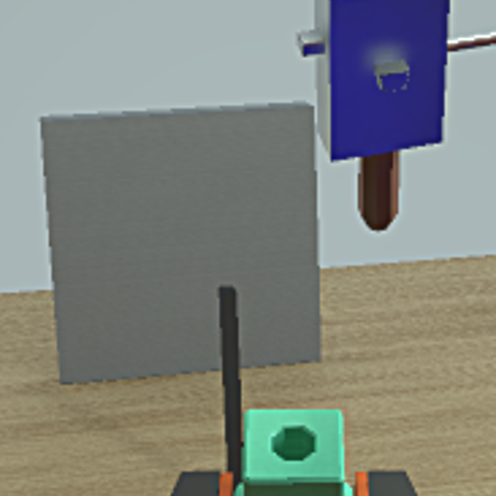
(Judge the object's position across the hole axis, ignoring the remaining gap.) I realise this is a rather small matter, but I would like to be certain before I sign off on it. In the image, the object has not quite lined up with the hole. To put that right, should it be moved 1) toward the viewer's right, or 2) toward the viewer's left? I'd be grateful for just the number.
2
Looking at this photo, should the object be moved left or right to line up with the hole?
It should be moved left.
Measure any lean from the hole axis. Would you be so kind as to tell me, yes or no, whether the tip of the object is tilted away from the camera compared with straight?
Yes
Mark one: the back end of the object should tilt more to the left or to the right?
right
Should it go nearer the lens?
Yes
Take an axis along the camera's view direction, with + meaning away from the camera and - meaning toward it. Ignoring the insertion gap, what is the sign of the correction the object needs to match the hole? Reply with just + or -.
-
